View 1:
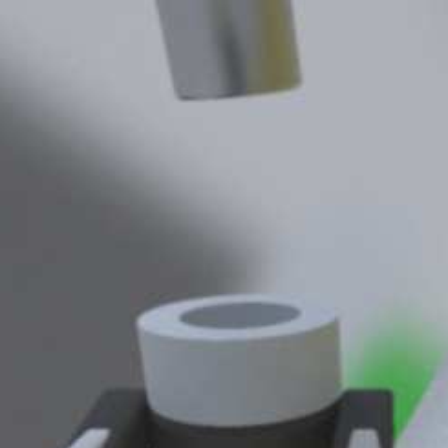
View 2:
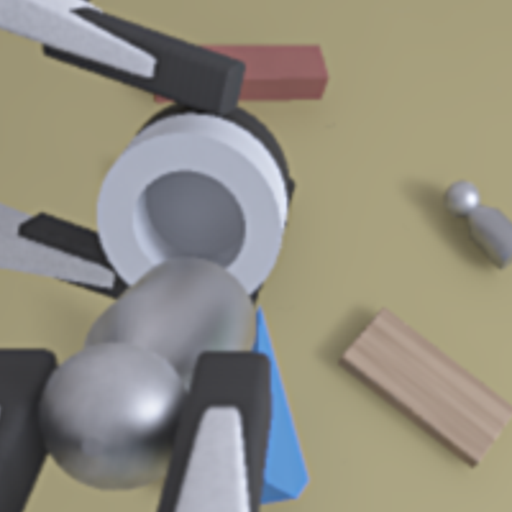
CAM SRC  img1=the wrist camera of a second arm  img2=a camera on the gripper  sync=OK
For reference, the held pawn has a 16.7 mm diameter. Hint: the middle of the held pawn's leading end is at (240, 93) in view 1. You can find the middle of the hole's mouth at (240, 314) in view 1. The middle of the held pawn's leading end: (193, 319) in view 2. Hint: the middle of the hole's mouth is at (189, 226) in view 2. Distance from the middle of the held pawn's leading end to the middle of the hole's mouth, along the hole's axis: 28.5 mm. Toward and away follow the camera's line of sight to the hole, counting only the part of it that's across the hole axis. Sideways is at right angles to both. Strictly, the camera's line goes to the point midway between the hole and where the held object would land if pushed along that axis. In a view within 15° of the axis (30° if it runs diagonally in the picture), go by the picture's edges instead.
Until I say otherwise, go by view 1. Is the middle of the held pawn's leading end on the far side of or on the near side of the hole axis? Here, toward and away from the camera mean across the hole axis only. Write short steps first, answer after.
View 1: leading end at (240, 93), hole at (240, 314)
View 2: leading end at (193, 319), hole at (189, 226)
Let g be the gap along the axis, d the offset away from view 1's camera, and s the offset to the right in view 1
s ≈ 2.4 mm
In view 1 it looks 28.8 mm out along the axis: 0.98 g + 0.22 d = 28.8
In view 2 it looks 5.1 mm across the axis (right is positive): 0.92 d + 0.38 s = 5.1
Solving: g = 28.4 mm, d = 4.6 mm
=> Far side

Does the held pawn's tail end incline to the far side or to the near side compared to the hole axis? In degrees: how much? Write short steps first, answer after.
Leading end at (240, 93)
10 mm back along its center line: (225, 5)
If it were straight, that would be at (233, 6)
The difference has a component of 1.1 px to the near side
At about 1.15 px/mm, that's 1.1 / 1.15 = 1.0 mm
Its tail end leans asin(1.0 / 10) = 6° that way, so its leading end points to the far side
=> Near side, 6°

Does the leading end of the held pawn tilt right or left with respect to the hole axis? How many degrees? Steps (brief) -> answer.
Leading end at (240, 93)
10 mm back along its center line: (225, 5)
If it were straight, that would be at (233, 6)
The difference has a component of 8.3 px left
At about 8.11 px/mm, that's 8.3 / 8.11 = 1.0 mm
Its tail end leans asin(1.0 / 10) = 6° that way, so its leading end points right
=> Right, 6°
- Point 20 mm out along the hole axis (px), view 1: (227, 163)
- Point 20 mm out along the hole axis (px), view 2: (168, 275)
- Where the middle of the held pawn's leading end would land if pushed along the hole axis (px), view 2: (219, 243)
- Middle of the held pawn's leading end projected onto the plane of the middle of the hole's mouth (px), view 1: (257, 307)

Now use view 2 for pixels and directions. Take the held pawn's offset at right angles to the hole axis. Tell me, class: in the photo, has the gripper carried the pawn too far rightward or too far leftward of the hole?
It has carried it too far rightward.

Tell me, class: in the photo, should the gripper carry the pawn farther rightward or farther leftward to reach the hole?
It should carry it farther leftward.

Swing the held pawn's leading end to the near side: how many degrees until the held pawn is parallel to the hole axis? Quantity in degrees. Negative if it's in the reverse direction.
4

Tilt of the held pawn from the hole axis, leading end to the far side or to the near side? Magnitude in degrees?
Far side, 4°

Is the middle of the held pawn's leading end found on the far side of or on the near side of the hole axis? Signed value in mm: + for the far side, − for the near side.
0.8

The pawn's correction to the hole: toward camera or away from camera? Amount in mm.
Toward camera, 0.8 mm.
